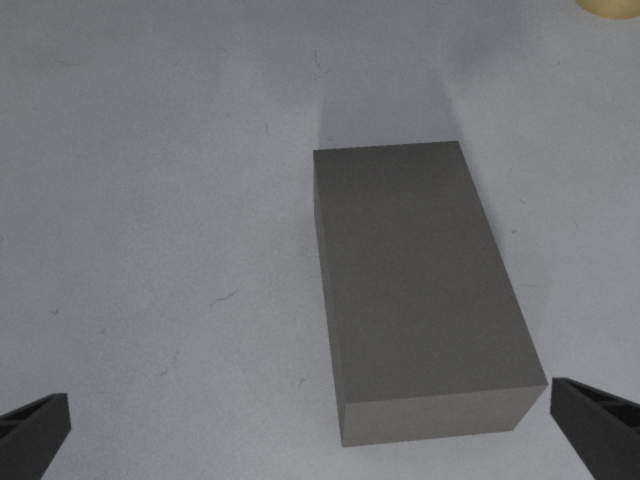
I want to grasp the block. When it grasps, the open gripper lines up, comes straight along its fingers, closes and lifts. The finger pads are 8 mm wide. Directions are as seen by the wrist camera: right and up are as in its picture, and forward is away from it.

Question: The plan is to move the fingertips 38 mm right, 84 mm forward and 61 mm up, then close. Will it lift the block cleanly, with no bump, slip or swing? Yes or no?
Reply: No
